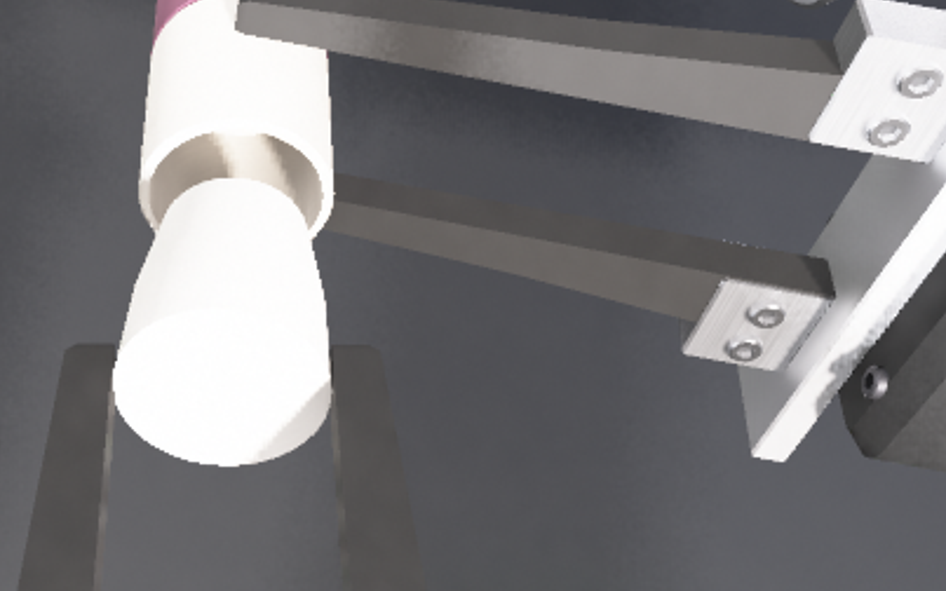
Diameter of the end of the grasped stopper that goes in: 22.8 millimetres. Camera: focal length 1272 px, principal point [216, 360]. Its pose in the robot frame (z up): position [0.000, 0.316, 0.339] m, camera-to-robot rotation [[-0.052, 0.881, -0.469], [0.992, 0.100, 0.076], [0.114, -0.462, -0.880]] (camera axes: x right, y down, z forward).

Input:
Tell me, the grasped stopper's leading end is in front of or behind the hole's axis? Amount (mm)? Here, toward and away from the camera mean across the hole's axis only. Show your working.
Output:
Leading end at [234, 238], hole at [235, 197]
Gap along the axis ≈ 13.0 mm
Pushed straight in, it lands at [236, 169]
Its miss has a component of 28.0 px toward the viewer
Scale that way ≈ 5.63 px/mm
Offset = 28.0 / 5.63 = 5.0 mm
Final answer: 5.0 mm in front
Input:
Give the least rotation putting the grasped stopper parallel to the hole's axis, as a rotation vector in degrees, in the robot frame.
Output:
[-1, 6, 3]
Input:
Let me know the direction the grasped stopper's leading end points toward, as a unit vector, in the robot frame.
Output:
[-0.95, 0.05, -0.32]
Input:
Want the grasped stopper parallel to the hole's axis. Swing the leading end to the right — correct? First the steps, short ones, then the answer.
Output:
Leading end at [234, 238]
20 mm back along its center line: [225, 346]
If it were straight, that would be at [231, 359]
The difference has a component of 6.2 px to the left
At about 8.71 px/mm, that's 6.2 / 8.71 = 0.7 mm
Its back end leans asin(0.7 / 20) = 2° that way, so its leading end points to the right
Final answer: No
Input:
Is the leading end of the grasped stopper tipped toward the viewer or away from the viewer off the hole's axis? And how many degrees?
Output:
6° away
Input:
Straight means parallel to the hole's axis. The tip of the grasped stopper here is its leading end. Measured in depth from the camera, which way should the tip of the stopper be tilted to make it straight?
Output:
Toward the camera
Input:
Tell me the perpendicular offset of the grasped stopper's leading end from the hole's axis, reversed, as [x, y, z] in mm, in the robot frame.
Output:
[1.1, 0.6, -4.8]
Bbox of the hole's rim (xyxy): [148, 129, 323, 259]
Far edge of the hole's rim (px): [234, 259]
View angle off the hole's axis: 42°
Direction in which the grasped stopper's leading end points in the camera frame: [0.06, -0.68, 0.73]
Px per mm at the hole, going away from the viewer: 5.5
